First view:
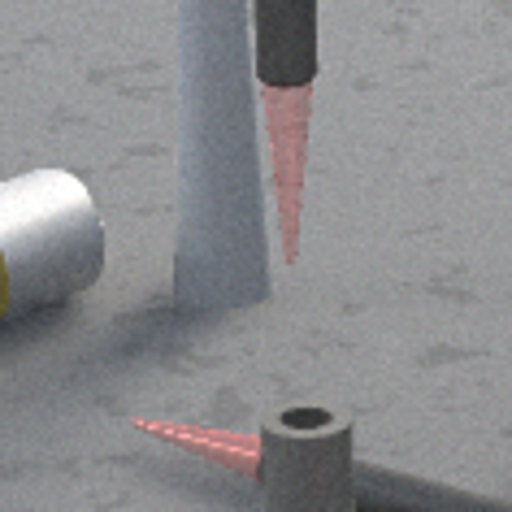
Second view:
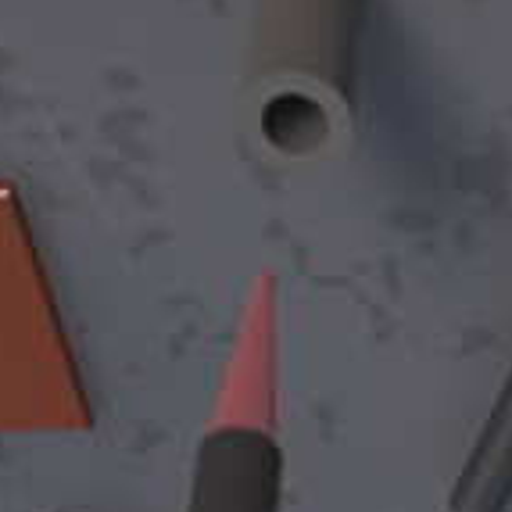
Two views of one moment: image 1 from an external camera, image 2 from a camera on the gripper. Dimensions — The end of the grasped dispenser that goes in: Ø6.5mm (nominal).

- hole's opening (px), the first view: (306, 418)
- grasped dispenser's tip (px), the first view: (290, 262)
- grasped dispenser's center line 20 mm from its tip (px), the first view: (287, 116)
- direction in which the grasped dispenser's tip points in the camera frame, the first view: [0.08, 0.90, 0.42]
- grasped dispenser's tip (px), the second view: (266, 272)
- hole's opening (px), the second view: (294, 124)
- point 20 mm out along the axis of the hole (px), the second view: (279, 250)
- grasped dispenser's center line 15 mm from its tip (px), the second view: (252, 377)
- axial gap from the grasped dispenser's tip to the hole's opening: 22.1 mm
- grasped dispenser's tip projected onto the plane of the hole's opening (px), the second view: (285, 132)
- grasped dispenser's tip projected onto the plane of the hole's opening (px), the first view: (295, 417)
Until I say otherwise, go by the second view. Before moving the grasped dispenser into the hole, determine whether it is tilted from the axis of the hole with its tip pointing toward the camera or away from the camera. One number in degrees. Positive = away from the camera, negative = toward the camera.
1
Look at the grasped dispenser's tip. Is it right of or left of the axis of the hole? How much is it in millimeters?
0.9 mm left
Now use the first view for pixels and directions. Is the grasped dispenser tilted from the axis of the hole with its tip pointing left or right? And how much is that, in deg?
1° left
